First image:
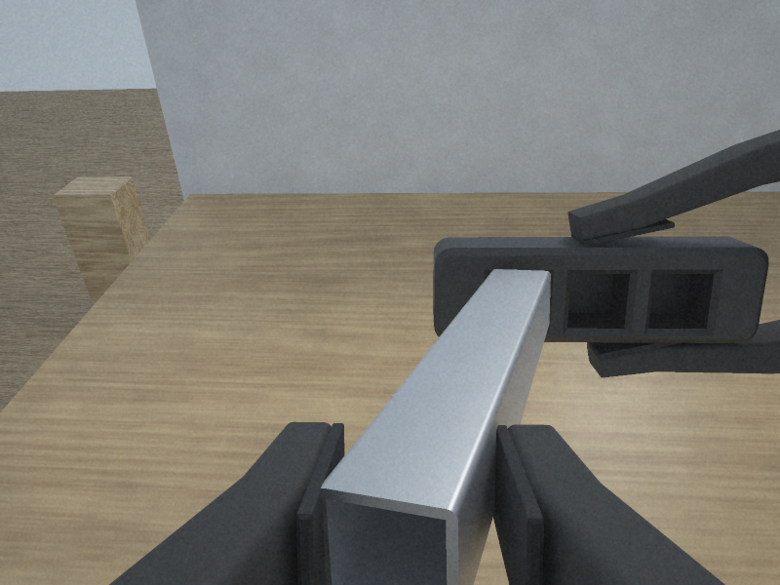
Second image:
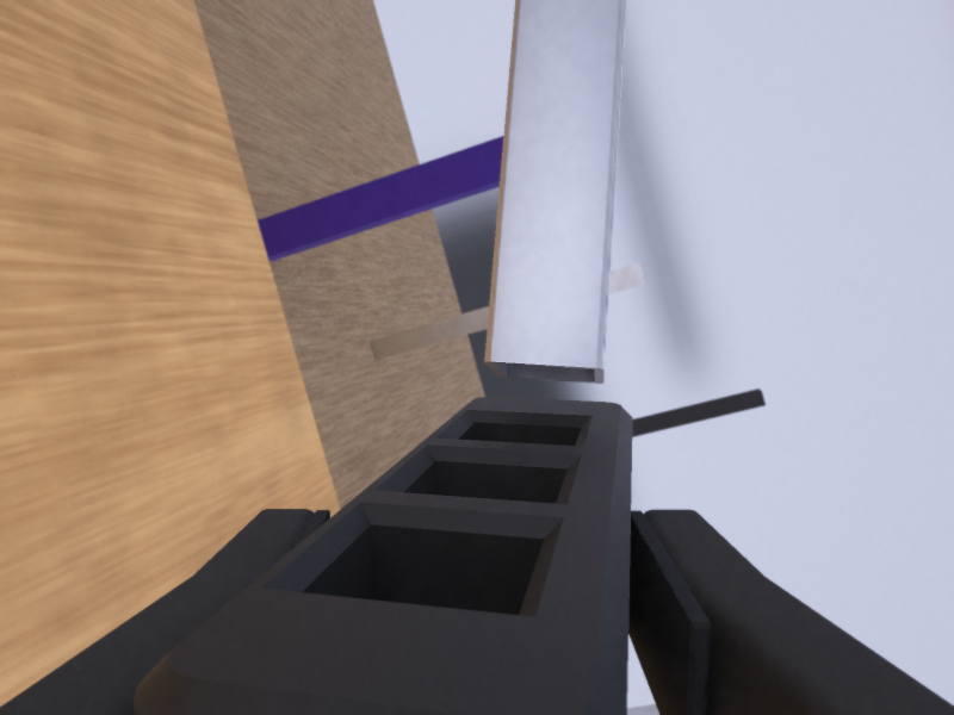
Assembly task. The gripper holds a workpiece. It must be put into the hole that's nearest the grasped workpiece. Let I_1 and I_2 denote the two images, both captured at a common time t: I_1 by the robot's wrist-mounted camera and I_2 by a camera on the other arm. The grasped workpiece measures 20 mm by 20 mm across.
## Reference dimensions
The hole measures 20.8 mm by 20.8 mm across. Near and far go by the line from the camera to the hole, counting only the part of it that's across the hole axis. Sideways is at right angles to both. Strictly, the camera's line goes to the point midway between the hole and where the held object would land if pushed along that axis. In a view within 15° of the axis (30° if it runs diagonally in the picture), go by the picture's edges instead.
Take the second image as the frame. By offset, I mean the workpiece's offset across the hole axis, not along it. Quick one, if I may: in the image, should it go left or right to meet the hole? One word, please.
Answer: left
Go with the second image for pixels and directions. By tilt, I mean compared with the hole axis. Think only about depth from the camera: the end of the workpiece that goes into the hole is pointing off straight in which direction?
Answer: Toward the camera
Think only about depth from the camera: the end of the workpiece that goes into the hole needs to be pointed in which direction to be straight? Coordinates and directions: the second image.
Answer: Away from the camera
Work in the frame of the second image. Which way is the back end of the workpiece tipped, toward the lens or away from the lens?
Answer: Away from the lens
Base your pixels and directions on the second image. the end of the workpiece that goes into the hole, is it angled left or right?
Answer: left
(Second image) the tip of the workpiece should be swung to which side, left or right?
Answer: right
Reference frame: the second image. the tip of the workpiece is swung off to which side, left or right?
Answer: left
